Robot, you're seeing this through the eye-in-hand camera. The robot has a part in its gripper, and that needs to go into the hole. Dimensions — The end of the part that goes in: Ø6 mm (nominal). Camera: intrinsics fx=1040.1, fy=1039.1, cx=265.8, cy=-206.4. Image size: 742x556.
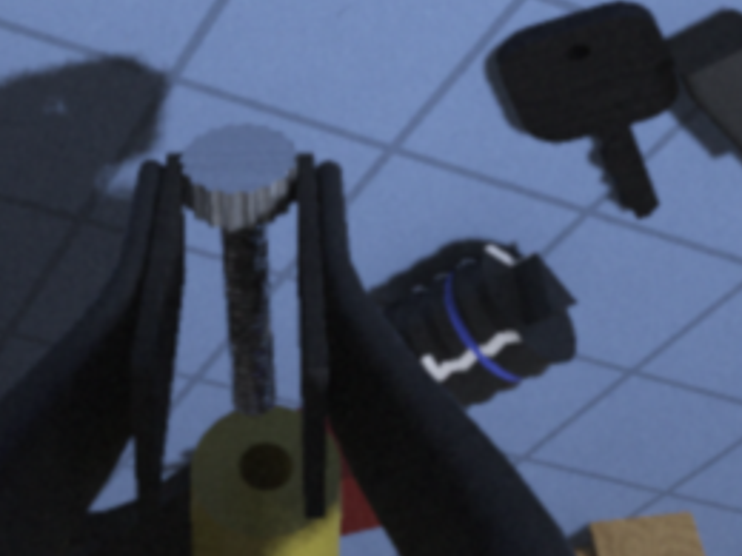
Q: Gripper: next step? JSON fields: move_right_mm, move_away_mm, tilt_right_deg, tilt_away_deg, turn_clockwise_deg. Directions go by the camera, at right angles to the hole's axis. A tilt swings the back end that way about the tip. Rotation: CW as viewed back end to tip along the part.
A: {"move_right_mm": 1.5, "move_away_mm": -4.1, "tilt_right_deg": 3, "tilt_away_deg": 0, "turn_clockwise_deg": 0}
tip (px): [254, 400]
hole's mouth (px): [266, 466]
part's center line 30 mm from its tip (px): [242, 203]
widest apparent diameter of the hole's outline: 55 px
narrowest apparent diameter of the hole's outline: 48 px
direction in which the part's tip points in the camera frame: [0.05, 0.96, 0.26]
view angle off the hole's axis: 42.0 degrees
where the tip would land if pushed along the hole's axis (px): [254, 438]
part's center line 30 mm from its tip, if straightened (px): [253, 203]
